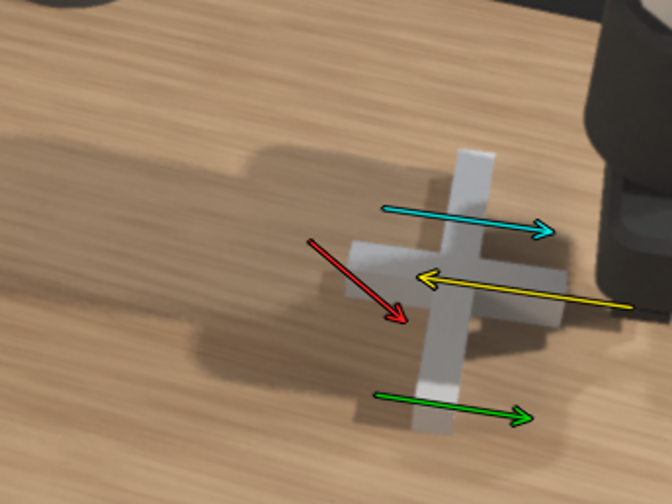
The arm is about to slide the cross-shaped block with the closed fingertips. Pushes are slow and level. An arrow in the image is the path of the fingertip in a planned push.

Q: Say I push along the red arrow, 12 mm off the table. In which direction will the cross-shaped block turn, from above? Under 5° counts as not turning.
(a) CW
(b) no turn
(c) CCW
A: c
